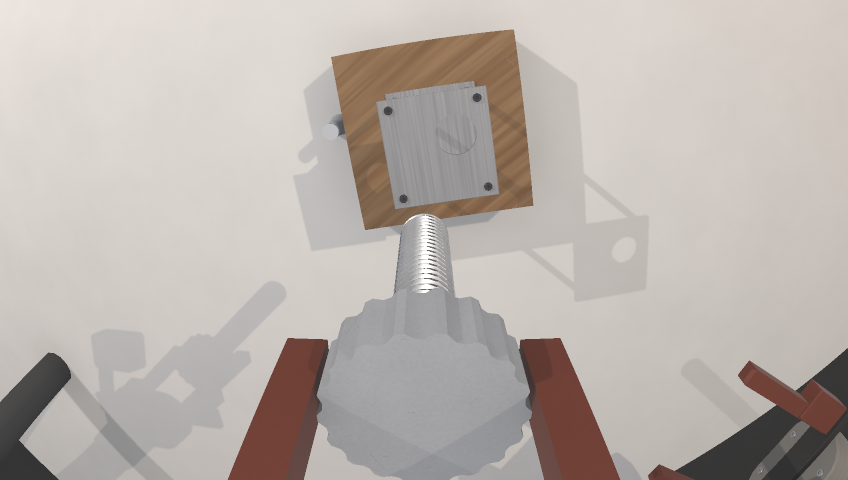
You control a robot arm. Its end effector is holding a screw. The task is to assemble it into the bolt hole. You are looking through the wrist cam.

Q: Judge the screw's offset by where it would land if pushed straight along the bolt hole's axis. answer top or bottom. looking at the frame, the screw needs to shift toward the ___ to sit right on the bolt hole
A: top

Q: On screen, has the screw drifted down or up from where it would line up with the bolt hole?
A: Down

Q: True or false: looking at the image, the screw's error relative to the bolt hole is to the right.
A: False

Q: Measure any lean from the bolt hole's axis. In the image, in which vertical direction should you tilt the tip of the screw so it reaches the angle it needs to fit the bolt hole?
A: Down
